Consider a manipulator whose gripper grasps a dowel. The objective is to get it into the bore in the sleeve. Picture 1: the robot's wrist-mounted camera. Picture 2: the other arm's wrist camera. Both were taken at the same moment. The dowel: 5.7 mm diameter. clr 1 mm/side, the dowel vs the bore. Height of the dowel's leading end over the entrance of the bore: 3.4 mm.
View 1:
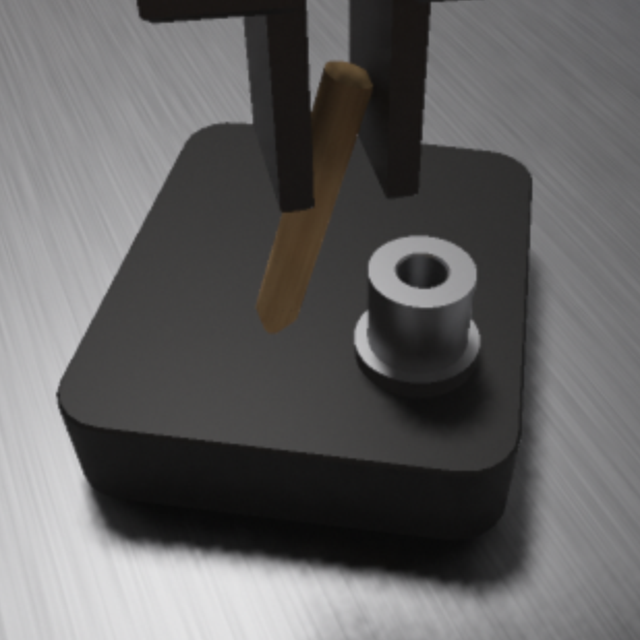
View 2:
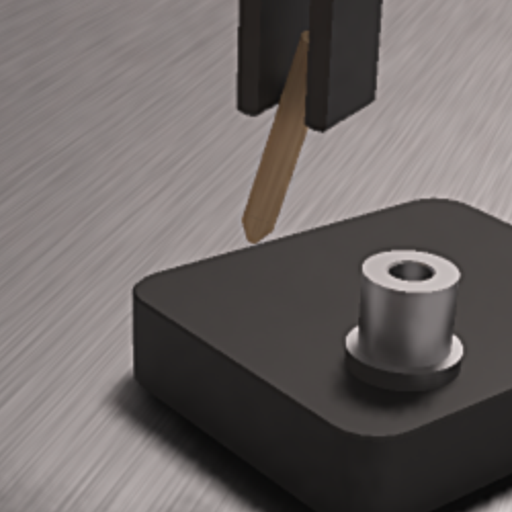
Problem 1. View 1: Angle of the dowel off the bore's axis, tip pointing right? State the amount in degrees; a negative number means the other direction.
-16.3

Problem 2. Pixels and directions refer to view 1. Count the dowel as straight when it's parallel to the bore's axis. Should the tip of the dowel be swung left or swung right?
It should be swung right.

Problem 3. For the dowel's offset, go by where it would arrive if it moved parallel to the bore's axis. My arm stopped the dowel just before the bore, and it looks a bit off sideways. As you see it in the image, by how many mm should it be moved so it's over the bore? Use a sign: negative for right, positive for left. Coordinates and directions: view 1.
-21.7 mm

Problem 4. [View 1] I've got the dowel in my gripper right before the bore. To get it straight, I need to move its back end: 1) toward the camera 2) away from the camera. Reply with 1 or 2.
1

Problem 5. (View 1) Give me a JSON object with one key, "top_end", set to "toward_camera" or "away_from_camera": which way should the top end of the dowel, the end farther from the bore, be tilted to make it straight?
{"top_end": "toward_camera"}

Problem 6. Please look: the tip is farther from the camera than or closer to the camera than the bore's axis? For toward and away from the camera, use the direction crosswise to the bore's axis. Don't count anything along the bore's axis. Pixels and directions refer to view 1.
closer

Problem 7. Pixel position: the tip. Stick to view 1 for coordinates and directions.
[271, 328]

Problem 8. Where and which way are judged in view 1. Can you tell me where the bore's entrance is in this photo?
[422, 270]

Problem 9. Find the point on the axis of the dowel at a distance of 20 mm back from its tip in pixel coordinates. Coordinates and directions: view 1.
[308, 209]

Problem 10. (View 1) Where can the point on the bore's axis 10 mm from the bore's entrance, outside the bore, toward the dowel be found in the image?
[426, 217]

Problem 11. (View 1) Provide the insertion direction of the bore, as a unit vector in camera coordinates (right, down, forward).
[-0.06, 0.67, 0.74]

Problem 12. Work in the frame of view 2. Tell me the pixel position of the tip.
[252, 240]

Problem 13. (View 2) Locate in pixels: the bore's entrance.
[410, 270]

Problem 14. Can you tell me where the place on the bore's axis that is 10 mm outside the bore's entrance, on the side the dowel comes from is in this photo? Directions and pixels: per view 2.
[415, 216]

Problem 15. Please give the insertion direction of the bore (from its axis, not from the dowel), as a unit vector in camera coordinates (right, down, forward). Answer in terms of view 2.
[-0.07, 0.87, 0.49]

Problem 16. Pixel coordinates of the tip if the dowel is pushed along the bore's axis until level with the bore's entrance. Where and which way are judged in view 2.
[251, 258]

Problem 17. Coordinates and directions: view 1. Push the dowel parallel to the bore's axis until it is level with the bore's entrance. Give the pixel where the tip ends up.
[273, 346]
